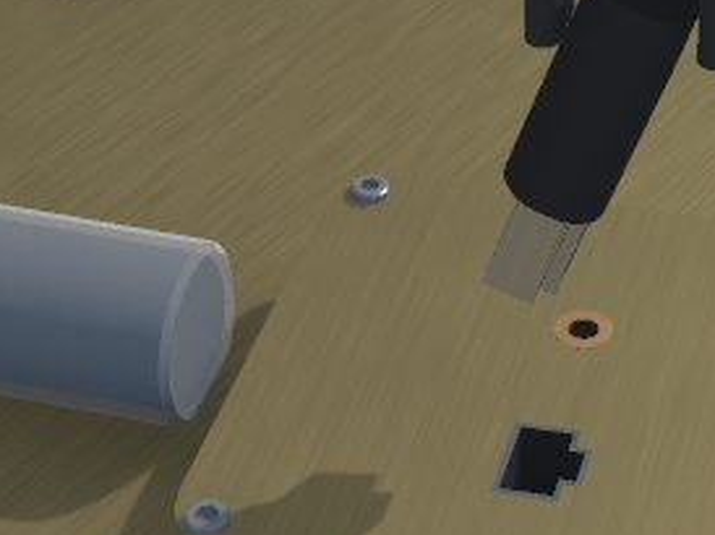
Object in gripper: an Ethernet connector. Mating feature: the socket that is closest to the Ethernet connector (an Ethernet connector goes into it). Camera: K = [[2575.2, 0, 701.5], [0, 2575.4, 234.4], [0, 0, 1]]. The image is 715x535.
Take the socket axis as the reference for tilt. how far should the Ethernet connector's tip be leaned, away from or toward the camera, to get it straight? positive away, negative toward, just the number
-4°
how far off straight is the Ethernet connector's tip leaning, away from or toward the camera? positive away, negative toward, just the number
+4°
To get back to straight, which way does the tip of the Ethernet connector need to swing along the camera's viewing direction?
Toward the camera
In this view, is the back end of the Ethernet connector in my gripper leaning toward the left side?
No
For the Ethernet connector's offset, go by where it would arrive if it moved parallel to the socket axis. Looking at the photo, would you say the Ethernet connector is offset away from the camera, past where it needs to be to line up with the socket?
Yes
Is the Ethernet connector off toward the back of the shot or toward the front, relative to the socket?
Toward the back
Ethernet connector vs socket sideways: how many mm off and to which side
2.2 mm, left
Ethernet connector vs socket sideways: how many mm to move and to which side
2.2 mm, right
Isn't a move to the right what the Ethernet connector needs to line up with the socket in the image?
Yes
